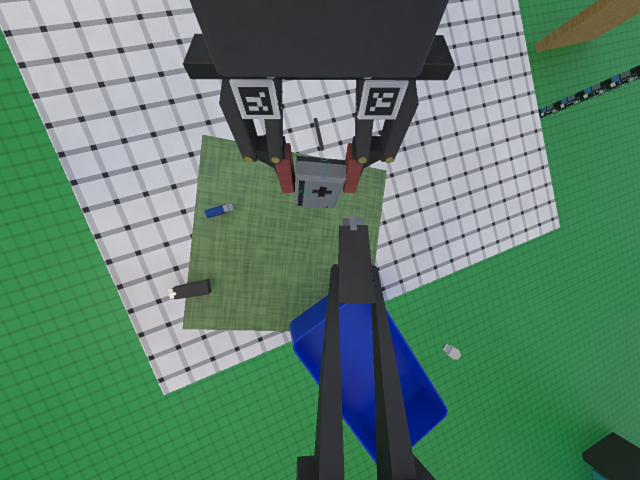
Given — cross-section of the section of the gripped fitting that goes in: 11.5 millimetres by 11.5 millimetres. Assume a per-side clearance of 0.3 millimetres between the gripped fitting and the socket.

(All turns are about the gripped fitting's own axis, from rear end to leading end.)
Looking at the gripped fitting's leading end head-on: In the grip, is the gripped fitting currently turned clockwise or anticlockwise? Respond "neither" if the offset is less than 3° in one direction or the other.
clockwise
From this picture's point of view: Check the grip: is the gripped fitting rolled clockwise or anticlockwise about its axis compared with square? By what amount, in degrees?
anticlockwise, 10.2°
